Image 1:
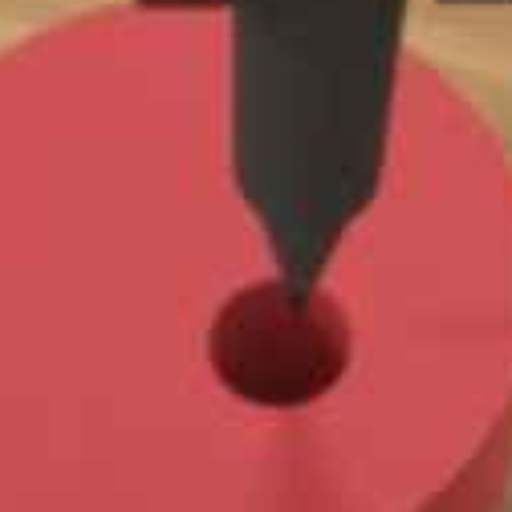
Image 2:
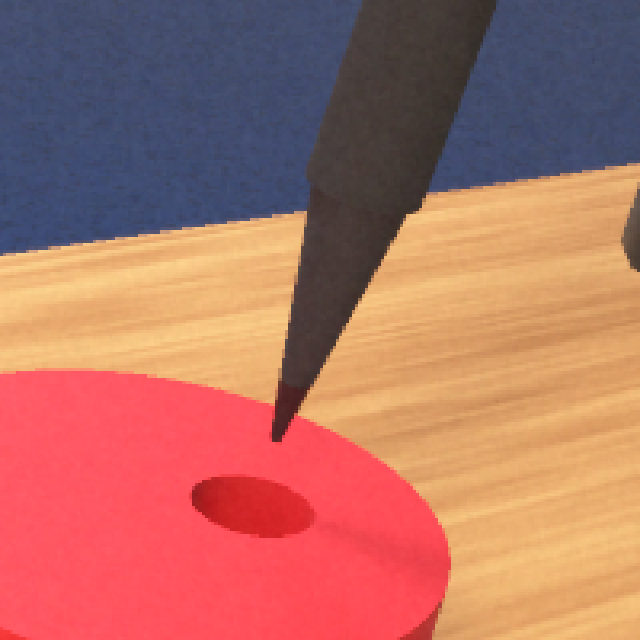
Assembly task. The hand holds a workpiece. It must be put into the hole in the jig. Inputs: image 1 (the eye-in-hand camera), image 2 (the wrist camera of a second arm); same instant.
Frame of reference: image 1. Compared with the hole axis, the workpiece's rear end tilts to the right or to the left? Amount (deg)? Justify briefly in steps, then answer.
Bottom at [297, 305]
50 mm back along its center line: [313, 83]
If it were straight, that would be at [283, 40]
The difference has a component of 27.0 px to the right
At about 11.21 px/mm, that's 27.0 / 11.21 = 2.4 mm
Its rear end leans asin(2.4 / 50) = 3° that way, so its bottom points to the left
Answer: Right, 3°

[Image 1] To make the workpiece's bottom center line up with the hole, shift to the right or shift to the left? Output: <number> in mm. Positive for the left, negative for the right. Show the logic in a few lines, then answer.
Bottom at [297, 305], hole at [280, 342]
Gap along the axis ≈ 8.9 mm
Pushed straight in, it lands at [299, 343]
Its miss has a component of 19.8 px to the right
Scale that way ≈ 8.83 px/mm
Offset = 19.8 / 8.83 = 2.2 mm
Answer: 2.2

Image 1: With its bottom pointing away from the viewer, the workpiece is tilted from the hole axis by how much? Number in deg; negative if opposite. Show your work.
If it were straight, the workpiece would be seen about 28° from end-on
It's seen about 23° from end-on
Its rear end leans 28 - 23 = 5° toward the viewer, so its bottom points away from the viewer
Answer: 5
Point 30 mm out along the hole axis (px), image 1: [270, 205]
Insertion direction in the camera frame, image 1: [0.01, 0.54, 0.84]
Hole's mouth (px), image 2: [252, 505]
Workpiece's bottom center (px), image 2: [275, 439]
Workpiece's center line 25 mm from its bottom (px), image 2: [338, 261]
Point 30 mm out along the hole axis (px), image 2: [300, 291]
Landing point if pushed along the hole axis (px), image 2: [261, 500]
